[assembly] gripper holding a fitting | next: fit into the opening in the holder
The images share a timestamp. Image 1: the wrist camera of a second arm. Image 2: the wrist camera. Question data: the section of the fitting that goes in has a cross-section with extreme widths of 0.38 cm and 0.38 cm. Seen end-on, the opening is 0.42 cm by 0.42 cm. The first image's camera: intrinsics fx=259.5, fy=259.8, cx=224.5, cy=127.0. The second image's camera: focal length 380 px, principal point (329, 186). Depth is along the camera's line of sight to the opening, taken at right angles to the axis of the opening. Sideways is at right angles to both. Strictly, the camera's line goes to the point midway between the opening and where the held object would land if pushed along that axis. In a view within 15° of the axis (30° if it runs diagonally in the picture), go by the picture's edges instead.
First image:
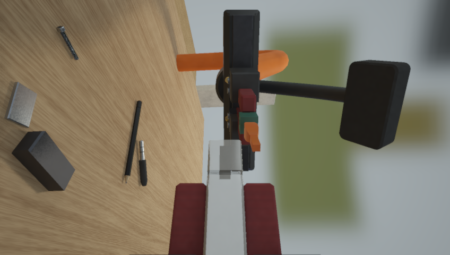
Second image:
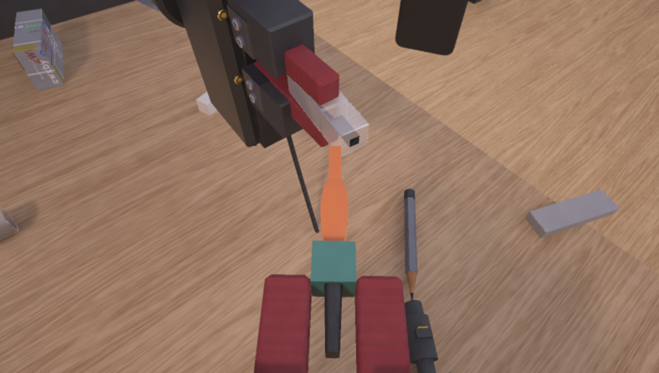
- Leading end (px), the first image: (256, 148)
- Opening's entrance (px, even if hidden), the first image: (224, 148)
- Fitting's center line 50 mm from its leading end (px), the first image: (246, 118)
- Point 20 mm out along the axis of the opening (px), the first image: (224, 113)
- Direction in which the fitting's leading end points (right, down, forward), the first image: [0.02, 0.32, -0.95]
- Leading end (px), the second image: (335, 149)
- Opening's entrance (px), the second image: (354, 141)
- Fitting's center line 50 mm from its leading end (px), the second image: (333, 308)
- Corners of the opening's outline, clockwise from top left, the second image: (349, 139), (359, 135), (359, 143), (349, 147)
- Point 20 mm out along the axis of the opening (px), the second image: (384, 178)
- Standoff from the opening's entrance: 11 mm
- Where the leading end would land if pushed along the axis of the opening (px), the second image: (317, 127)
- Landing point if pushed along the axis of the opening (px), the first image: (258, 168)
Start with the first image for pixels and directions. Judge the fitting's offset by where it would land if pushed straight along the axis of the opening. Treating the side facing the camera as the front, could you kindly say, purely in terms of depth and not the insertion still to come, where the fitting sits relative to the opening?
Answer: Behind it
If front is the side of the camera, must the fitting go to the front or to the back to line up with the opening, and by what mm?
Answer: To the front, 16 mm.
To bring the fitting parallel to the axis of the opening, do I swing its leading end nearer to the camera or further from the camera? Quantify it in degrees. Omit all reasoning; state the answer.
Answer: Further, 31 deg
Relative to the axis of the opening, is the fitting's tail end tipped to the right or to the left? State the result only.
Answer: Left
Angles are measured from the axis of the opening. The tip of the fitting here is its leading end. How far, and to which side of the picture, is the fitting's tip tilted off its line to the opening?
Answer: 3° to the right
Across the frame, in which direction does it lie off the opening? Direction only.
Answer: right
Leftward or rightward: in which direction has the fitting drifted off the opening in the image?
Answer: Rightward
